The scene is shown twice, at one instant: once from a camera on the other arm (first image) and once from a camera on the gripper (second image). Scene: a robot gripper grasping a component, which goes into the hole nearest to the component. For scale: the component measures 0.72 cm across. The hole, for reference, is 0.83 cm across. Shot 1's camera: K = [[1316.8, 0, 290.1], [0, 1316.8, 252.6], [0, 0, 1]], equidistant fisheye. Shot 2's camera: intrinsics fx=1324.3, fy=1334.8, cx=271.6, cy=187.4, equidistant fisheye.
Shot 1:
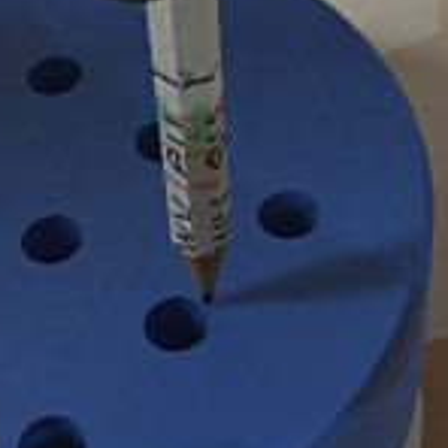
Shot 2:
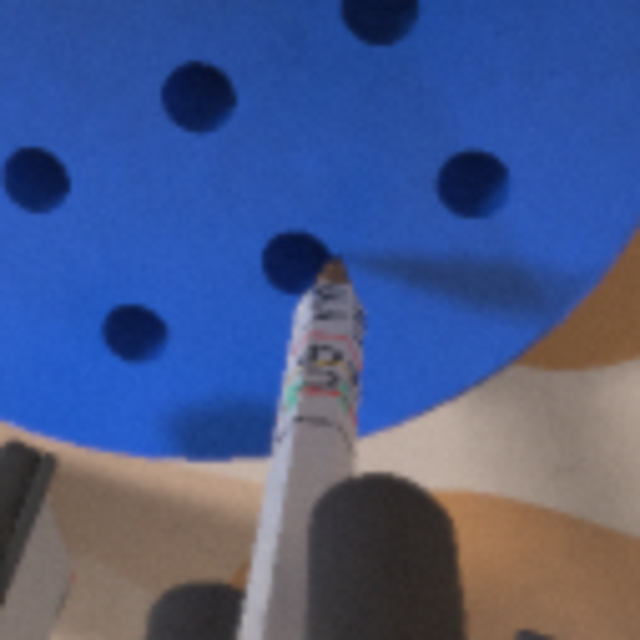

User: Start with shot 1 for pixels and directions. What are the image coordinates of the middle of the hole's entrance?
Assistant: (176, 324)

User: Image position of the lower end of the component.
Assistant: (208, 304)

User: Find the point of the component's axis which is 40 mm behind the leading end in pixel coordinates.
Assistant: (186, 58)

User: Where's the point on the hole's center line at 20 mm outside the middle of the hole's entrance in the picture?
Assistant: (158, 220)

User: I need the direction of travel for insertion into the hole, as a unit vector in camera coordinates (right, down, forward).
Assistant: [0.03, 0.62, 0.78]

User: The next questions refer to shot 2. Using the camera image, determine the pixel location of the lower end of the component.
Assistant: (337, 257)

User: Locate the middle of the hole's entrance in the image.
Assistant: (297, 263)

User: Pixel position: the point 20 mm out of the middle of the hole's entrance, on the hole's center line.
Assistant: (273, 356)

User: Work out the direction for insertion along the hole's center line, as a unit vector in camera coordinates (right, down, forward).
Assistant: [0.14, -0.41, 0.90]

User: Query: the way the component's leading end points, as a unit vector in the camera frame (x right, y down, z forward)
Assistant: [0.10, -0.38, 0.92]

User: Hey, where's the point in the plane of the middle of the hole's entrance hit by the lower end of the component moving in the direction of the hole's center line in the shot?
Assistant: (337, 256)

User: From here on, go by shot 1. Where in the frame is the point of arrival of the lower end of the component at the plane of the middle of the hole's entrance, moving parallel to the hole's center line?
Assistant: (208, 305)

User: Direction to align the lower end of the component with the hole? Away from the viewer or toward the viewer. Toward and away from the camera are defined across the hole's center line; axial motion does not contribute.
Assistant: toward

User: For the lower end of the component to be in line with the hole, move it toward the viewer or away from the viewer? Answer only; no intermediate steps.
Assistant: toward

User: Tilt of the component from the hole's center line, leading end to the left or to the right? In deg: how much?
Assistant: left, 2 degrees

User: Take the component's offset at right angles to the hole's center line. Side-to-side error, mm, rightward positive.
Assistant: 4.3 mm

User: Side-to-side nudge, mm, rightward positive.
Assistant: -4.3 mm

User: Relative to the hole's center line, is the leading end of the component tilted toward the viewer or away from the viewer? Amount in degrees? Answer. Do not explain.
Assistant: toward, 3 degrees

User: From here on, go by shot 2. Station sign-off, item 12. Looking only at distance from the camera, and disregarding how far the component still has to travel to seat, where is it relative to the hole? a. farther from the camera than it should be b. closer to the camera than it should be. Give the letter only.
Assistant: b

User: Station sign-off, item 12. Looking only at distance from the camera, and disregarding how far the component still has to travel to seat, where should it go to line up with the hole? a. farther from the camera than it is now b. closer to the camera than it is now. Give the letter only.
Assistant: a
